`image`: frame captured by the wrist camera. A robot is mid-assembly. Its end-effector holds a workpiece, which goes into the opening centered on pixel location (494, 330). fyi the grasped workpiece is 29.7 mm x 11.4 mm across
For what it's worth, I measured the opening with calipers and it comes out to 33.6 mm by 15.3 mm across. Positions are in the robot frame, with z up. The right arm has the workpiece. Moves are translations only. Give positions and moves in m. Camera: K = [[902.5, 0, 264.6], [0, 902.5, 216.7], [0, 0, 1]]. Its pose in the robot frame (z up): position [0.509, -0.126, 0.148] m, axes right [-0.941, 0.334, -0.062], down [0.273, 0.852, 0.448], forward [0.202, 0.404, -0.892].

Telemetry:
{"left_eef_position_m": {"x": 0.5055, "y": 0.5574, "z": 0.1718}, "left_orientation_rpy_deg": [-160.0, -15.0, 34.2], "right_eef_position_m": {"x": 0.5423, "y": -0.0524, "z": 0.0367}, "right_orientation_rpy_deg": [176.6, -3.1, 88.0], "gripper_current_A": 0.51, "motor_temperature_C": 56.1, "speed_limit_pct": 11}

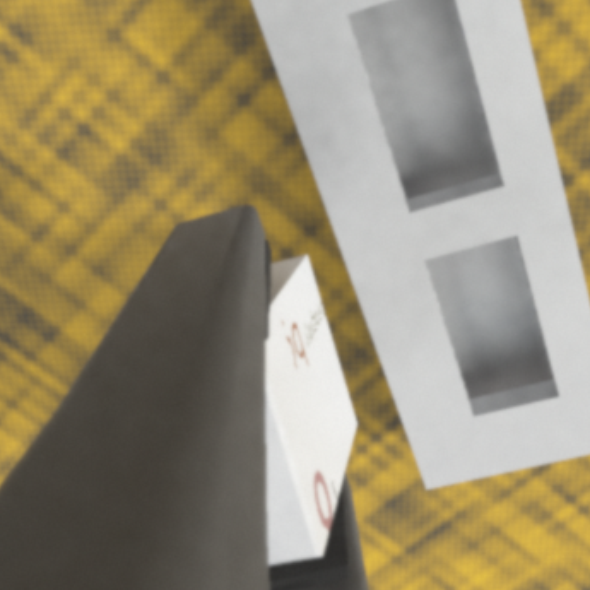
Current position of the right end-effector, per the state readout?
{"x": 0.5423, "y": -0.0524, "z": 0.0367}
